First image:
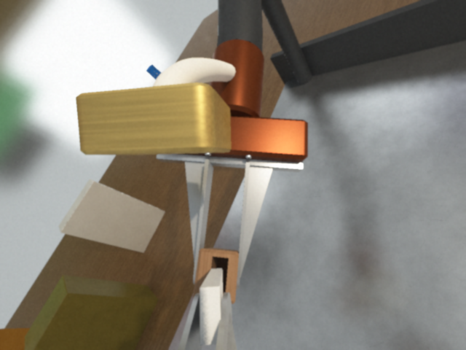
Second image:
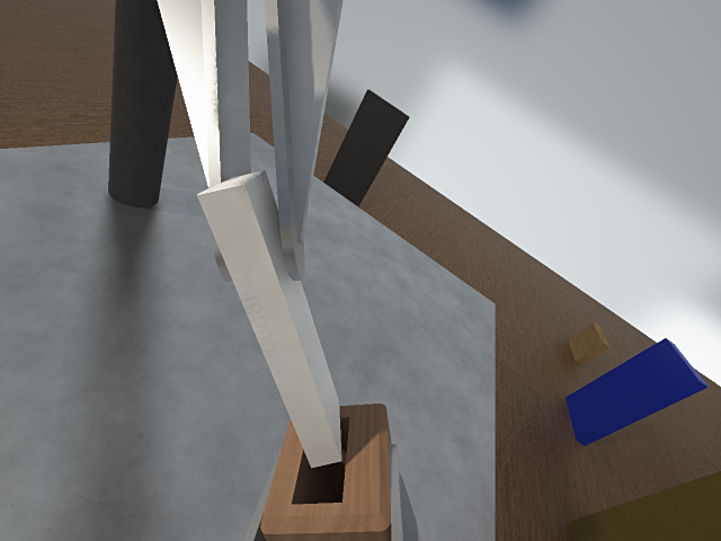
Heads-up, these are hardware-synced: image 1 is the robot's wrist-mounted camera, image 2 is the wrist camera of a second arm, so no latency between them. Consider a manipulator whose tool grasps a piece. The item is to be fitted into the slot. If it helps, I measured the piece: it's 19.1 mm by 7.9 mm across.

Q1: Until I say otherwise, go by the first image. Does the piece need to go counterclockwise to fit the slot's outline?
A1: No
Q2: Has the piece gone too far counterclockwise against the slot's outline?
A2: Yes
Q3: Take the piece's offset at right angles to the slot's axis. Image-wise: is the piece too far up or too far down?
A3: Too far down
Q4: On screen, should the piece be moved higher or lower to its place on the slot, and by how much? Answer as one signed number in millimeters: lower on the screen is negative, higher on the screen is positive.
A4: +5.4 mm
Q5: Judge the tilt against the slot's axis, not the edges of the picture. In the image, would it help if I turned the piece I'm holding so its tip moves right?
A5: Yes
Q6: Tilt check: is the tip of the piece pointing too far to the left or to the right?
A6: left
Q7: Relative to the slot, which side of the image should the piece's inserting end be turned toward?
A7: Right
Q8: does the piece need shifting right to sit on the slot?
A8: yes
